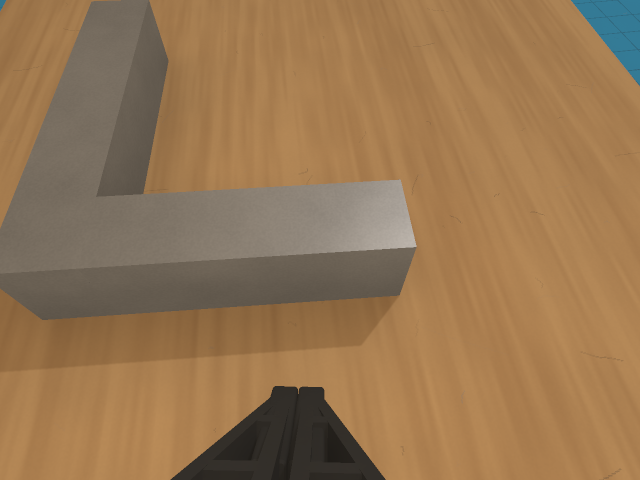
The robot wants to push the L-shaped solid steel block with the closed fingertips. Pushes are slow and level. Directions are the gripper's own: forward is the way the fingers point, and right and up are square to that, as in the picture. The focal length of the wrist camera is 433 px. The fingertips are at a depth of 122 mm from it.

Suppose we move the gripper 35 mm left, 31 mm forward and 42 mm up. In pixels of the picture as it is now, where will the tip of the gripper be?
[204, 246]

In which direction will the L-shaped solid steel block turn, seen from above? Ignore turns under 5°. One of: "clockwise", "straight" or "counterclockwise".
straight
